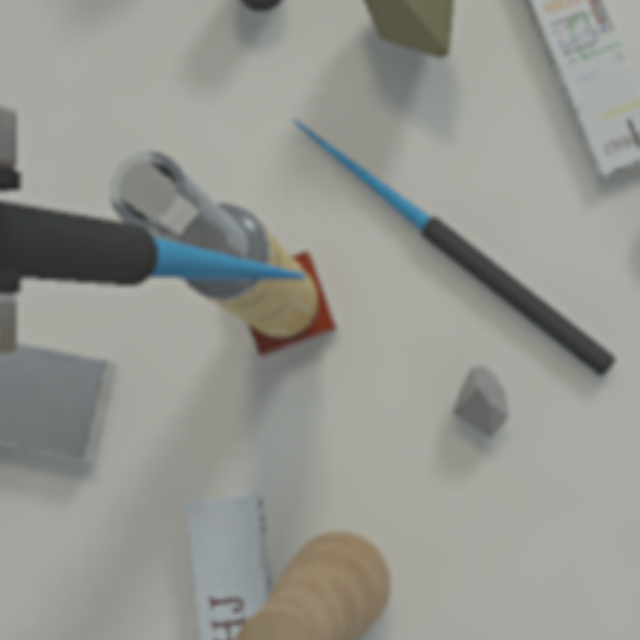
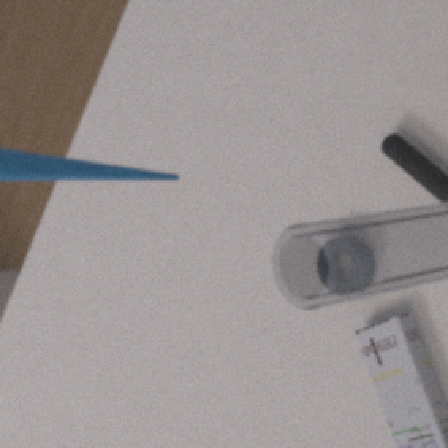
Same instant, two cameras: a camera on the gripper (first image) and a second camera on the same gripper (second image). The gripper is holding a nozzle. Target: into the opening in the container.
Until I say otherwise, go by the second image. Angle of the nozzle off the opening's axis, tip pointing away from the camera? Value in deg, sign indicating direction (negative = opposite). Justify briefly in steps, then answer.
If it were straight, the nozzle would be seen about 50° from end-on
It's seen about 36° from end-on
Its rear end leans 50 - 36 = 14° toward the camera, so its tip points away from the camera
Answer: 14
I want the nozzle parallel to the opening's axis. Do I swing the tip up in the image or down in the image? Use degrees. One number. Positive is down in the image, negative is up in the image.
-5
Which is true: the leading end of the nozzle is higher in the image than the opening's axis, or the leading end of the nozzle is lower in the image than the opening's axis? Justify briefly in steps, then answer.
Tip at (176, 177), opening at (303, 267)
Gap along the axis ≈ 1.4 mm
Pushed straight in, it lands at (182, 176)
Its miss has a component of 104.9 px up in the image
Scale that way ≈ 6.16 px/mm
Offset = 104.9 / 6.16 = 17.0 mm
Answer: Higher
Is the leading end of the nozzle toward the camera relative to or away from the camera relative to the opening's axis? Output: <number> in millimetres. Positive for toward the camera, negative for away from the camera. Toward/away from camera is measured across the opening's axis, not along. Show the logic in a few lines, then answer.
The second image: tip at (176, 177), opening at (303, 267)
The first image: tip at (302, 276), opening at (147, 190)
Let g be the gap along the axis, d the offset away from the second image's camera, and s the offset downward in the second image
s ≈ -17.0 mm
In the second image it looks 18.1 mm out along the axis: 0.69 g + 0.72 d + 0.06 s = 18.1
In the first image it looks -27.5 mm out along the axis: 0.36 g - 0.67 d + 0.65 s = -27.5
Solving: g = 1.3 mm, d = 25.3 mm
Answer: -25.3
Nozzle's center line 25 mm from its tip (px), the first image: (234, 268)
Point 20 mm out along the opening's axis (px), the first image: (109, 158)
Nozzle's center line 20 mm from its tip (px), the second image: (101, 171)
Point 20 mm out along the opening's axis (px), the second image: (205, 285)
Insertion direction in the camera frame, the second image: [0.80, -0.11, 0.59]
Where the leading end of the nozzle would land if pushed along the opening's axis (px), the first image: (303, 278)
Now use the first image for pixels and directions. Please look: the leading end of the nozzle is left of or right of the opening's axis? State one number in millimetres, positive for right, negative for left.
26.4
